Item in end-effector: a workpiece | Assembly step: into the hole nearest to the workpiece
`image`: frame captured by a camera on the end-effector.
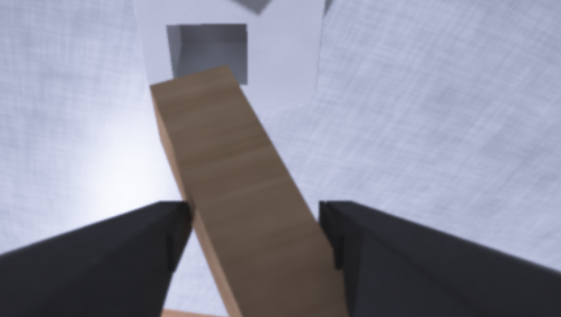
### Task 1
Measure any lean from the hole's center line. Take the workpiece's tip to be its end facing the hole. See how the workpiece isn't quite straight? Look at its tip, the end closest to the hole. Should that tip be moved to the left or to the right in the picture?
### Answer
Right
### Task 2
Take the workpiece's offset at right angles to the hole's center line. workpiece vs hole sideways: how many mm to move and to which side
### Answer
3.4 mm, right
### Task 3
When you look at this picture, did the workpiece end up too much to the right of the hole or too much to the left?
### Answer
left
